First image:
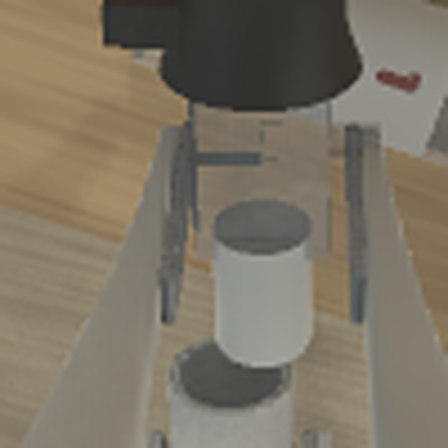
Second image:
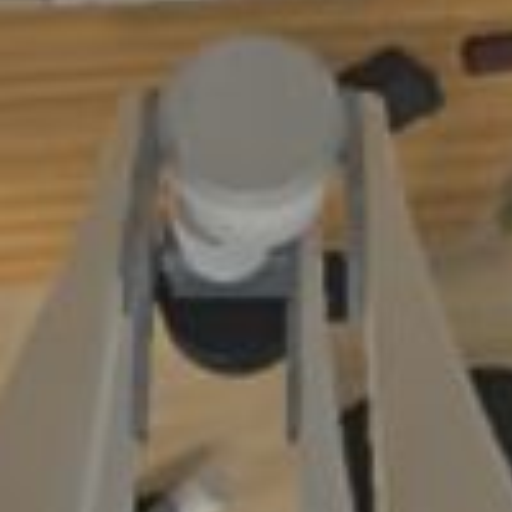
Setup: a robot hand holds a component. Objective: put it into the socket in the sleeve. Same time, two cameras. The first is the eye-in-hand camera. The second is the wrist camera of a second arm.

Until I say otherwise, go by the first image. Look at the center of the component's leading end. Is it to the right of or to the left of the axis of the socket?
Right
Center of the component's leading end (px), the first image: x=263, y=337
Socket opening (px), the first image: x=231, y=371
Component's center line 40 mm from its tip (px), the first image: x=260, y=82
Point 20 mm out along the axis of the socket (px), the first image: x=228, y=255
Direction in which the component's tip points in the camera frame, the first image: [-0.02, 0.88, 0.47]
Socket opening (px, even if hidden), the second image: x=255, y=179
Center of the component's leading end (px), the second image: x=220, y=197
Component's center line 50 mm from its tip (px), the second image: x=234, y=286
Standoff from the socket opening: 6 mm
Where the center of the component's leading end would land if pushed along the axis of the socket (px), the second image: x=217, y=182
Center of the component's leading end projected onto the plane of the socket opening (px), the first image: x=263, y=373
